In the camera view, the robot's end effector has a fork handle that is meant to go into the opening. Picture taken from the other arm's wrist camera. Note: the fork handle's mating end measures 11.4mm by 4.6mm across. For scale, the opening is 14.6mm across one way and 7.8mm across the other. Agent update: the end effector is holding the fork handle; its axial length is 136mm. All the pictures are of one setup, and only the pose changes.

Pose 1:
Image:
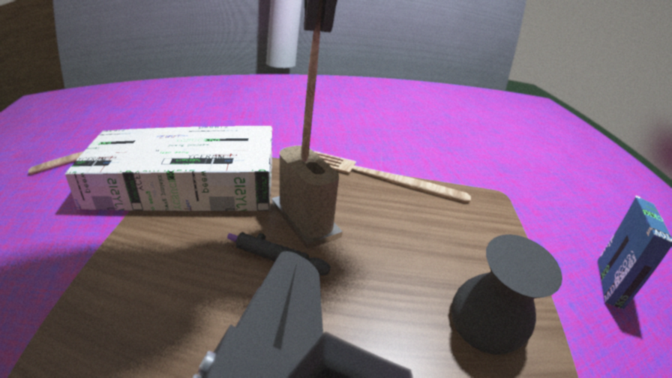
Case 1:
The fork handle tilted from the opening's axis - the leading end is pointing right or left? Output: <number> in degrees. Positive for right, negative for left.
-2
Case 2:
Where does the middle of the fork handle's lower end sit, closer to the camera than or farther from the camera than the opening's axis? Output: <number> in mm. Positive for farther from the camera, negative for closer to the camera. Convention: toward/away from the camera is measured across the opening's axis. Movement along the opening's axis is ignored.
5
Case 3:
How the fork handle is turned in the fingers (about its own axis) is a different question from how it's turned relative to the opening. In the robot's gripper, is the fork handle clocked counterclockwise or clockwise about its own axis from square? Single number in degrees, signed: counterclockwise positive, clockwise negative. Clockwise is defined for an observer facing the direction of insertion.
-4
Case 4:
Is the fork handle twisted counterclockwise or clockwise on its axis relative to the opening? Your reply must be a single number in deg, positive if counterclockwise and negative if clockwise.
-29
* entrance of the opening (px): (315, 168)
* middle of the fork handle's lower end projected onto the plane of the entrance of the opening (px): (304, 163)

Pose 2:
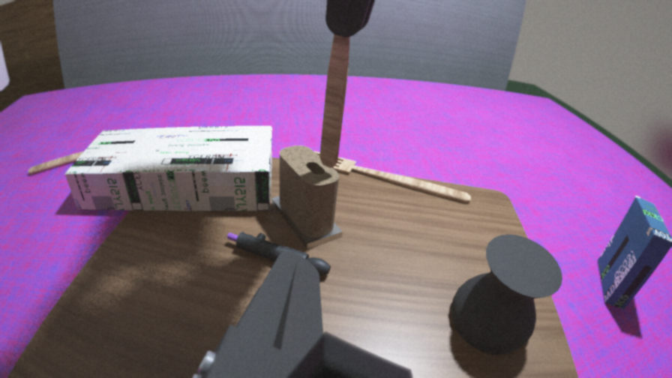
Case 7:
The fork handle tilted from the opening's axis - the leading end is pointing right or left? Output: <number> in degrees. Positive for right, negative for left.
-1
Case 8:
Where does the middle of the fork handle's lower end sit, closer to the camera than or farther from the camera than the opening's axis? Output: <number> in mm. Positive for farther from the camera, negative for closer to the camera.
-3
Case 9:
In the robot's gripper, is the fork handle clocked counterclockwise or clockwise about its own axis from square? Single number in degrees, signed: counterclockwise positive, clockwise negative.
-15
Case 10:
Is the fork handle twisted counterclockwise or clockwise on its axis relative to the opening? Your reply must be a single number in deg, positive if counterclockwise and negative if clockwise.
24
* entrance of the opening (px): (315, 168)
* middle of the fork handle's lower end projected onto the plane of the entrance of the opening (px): (327, 172)

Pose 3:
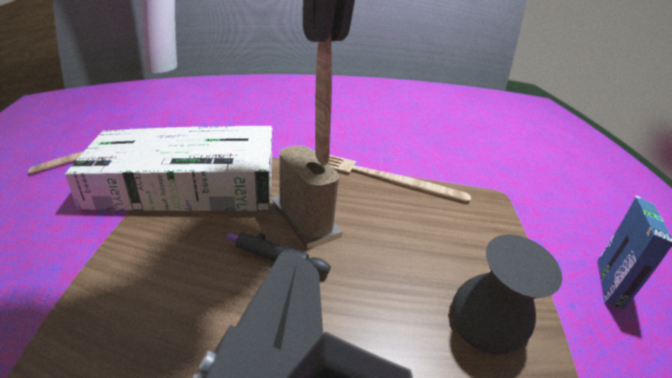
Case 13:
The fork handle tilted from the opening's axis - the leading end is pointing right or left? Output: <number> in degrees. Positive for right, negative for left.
3
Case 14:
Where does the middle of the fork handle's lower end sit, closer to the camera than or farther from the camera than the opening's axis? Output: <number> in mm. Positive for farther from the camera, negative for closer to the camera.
3
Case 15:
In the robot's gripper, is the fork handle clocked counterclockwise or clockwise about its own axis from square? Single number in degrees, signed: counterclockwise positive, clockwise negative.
0
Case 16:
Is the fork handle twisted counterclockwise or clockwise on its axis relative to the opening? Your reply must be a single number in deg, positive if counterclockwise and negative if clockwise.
3
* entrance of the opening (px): (315, 168)
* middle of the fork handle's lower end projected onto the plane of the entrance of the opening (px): (321, 165)

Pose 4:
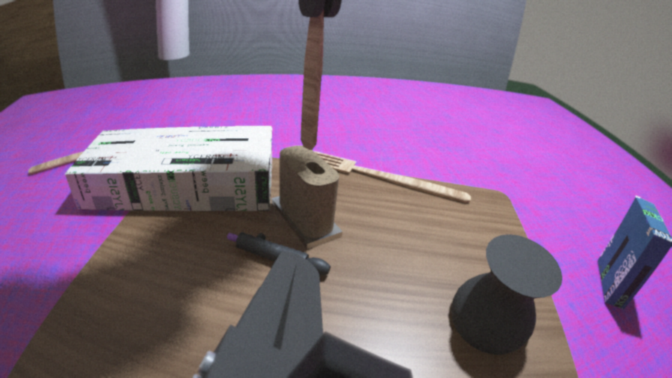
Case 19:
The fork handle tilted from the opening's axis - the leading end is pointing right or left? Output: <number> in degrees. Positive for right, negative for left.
0
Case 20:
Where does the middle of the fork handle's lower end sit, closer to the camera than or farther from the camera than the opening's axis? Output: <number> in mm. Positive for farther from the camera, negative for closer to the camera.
4
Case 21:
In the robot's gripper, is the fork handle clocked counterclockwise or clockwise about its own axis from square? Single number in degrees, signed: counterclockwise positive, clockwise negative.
16
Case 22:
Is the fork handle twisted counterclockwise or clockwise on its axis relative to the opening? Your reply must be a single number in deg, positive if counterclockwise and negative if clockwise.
16
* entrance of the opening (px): (315, 168)
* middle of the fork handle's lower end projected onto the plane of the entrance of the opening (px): (307, 163)

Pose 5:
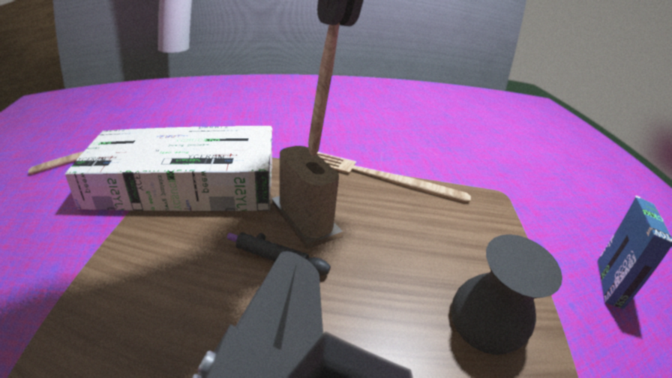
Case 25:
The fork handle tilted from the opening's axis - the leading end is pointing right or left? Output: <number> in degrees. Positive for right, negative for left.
-5
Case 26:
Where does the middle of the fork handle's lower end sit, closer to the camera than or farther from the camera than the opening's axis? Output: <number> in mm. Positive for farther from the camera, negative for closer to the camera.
4
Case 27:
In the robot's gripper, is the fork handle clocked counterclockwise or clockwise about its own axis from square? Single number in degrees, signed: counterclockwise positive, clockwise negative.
-14
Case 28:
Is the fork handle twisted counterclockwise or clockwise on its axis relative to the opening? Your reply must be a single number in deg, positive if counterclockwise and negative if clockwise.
-14
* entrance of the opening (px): (315, 168)
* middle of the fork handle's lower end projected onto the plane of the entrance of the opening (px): (311, 164)

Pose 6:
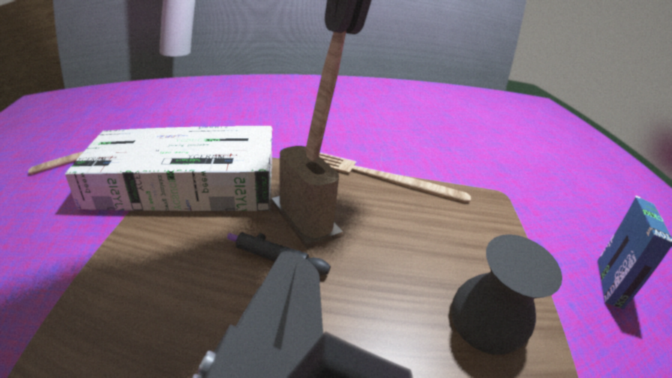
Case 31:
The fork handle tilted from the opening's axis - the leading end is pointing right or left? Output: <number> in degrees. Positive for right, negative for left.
-8
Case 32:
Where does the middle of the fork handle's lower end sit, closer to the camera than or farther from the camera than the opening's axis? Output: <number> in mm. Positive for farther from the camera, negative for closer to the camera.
4
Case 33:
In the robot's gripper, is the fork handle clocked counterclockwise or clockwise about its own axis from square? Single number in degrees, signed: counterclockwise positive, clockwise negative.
2
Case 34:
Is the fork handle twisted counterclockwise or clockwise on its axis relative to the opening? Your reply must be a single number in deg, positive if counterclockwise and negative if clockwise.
2
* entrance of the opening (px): (315, 168)
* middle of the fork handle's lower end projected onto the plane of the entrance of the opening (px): (310, 163)

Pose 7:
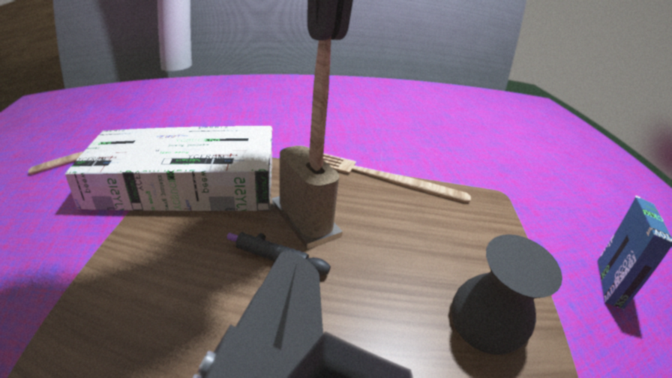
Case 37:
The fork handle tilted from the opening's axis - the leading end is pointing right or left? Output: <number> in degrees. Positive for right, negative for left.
0
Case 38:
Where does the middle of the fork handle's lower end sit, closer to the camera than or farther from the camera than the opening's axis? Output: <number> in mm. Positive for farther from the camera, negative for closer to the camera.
0
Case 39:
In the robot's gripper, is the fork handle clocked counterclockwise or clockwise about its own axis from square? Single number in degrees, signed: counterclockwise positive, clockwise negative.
0
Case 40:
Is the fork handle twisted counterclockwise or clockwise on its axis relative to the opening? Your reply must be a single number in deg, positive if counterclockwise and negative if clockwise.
0
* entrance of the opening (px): (315, 168)
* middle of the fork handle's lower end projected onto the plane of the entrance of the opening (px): (315, 168)

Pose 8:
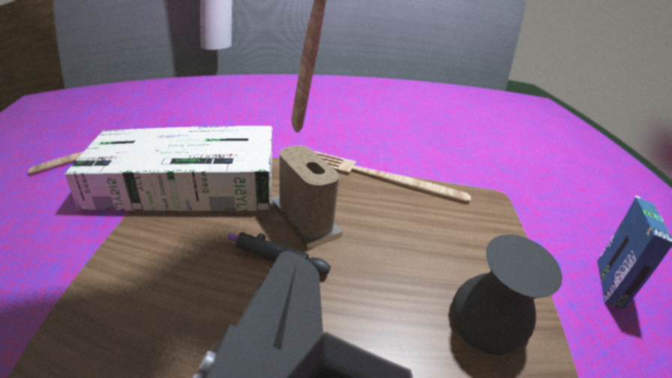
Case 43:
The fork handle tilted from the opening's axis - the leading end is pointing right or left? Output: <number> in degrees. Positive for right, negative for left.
-7
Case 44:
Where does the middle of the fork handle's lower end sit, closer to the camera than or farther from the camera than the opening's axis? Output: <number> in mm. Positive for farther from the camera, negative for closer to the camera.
-1
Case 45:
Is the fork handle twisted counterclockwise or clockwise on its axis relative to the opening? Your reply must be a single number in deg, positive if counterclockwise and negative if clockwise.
-10
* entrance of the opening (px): (315, 168)
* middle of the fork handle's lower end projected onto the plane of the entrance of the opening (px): (294, 167)
